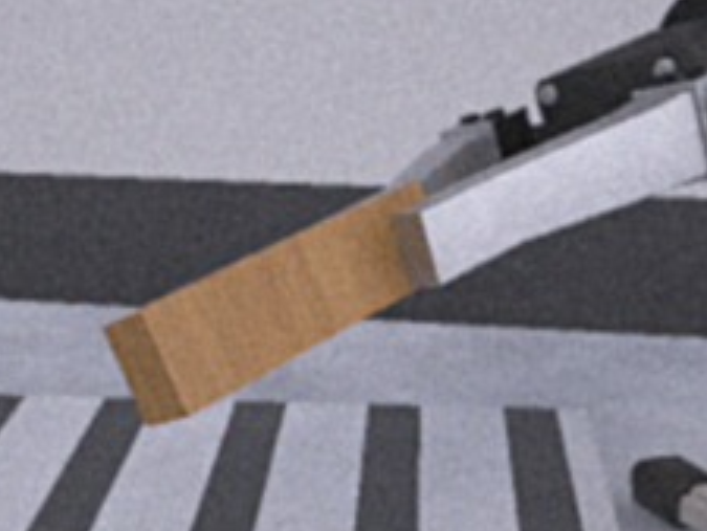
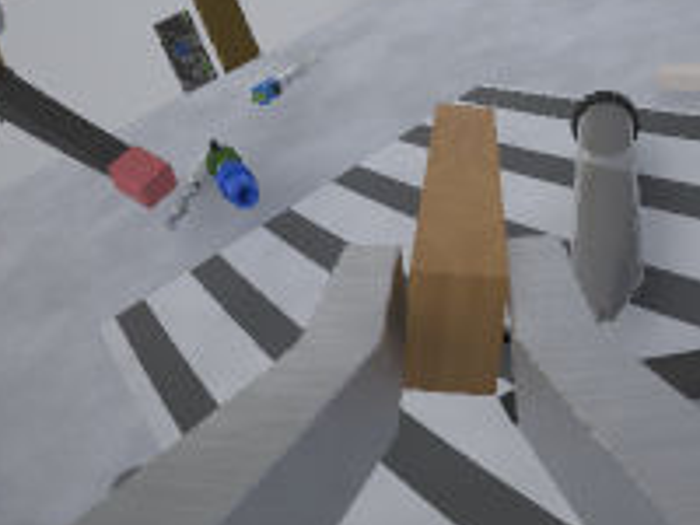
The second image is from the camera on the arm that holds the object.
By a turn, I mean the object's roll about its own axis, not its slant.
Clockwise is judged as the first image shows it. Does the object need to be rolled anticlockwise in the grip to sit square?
No
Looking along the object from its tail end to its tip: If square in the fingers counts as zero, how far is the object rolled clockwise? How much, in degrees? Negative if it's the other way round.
9.0
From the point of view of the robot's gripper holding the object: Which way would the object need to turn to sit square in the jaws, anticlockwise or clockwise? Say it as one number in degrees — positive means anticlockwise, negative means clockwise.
9.0
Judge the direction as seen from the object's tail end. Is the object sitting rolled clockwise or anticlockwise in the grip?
Clockwise
